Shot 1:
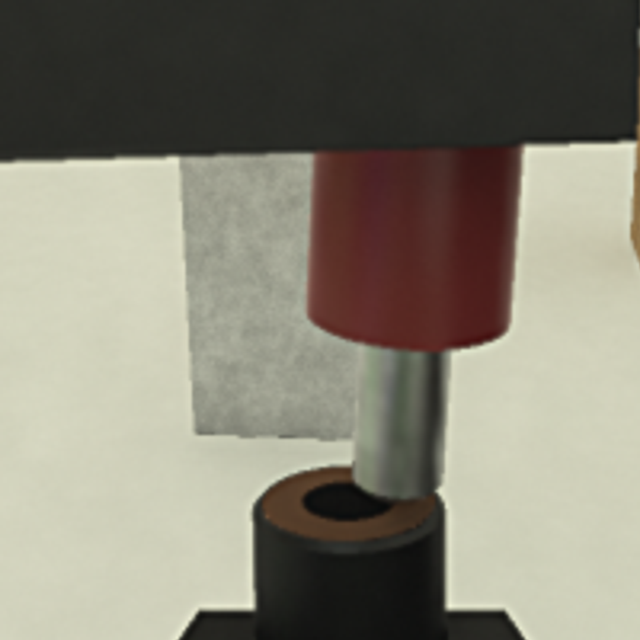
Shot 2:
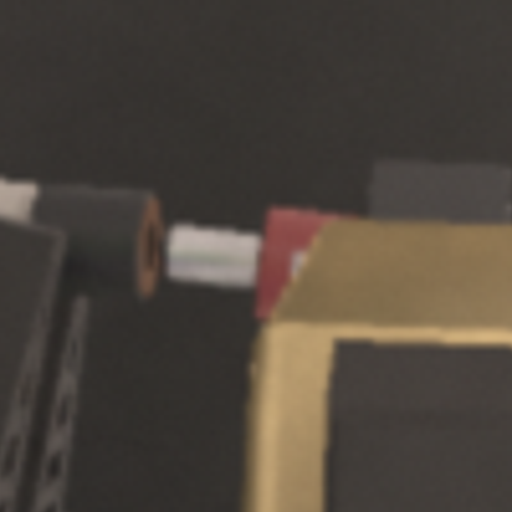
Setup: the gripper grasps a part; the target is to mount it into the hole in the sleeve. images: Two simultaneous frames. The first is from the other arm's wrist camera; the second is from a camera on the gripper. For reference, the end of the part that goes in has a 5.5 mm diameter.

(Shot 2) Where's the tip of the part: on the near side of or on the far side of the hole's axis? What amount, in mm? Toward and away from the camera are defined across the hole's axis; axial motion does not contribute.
Far side, 3 mm
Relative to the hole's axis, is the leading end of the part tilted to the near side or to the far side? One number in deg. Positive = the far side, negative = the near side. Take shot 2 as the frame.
-4
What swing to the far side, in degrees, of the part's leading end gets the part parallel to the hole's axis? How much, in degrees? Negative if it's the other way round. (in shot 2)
4
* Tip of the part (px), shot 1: (397, 488)
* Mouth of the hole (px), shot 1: (348, 501)
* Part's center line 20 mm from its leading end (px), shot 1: (416, 163)
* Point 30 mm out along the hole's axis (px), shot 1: (340, 6)
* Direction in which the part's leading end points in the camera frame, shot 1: [-0.05, 0.99, 0.16]
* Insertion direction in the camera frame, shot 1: [0.01, 1.00, 0.09]
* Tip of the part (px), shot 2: (164, 250)
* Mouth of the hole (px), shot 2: (150, 246)
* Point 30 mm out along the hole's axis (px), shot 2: (428, 263)
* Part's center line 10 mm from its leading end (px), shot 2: (255, 261)
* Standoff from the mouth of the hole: 1 mm
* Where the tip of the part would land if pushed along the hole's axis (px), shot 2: (155, 250)
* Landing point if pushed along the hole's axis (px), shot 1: (397, 505)
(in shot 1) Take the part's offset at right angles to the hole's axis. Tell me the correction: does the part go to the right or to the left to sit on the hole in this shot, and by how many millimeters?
To the left, 3 millimeters
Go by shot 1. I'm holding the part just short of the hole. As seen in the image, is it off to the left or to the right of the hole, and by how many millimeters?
To the right, 3 mm
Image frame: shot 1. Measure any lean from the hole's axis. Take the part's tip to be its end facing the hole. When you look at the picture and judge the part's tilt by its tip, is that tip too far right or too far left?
The tip is too far left.
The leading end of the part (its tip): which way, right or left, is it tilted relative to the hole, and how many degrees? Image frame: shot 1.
Left, 4°
